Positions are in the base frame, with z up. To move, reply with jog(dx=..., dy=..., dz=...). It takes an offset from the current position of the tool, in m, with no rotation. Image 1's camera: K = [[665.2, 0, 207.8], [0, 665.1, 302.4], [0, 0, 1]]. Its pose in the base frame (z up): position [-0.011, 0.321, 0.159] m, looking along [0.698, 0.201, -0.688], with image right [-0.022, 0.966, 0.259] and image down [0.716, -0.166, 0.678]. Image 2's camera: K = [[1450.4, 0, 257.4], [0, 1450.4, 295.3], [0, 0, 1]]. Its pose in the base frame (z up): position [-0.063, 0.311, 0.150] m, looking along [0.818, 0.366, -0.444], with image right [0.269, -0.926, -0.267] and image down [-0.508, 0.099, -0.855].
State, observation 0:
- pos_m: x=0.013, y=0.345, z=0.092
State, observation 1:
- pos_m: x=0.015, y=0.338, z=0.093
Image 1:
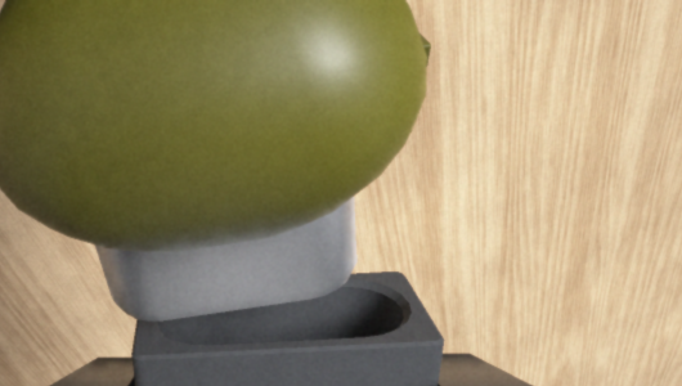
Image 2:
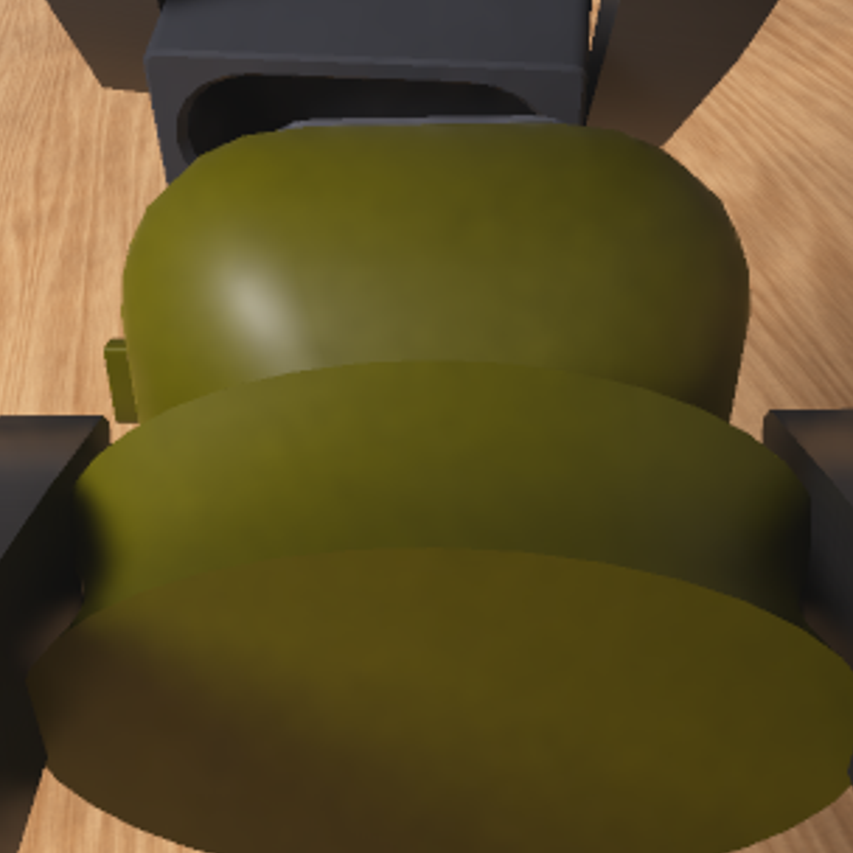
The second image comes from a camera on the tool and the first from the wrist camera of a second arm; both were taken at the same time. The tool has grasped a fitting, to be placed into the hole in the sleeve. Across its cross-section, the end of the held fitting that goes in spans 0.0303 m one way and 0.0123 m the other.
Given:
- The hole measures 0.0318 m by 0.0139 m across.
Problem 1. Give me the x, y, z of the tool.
x=0.015, y=0.338, z=0.093
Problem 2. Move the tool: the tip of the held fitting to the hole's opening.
jog(dx=0.005, dy=0.006, dz=0.001)
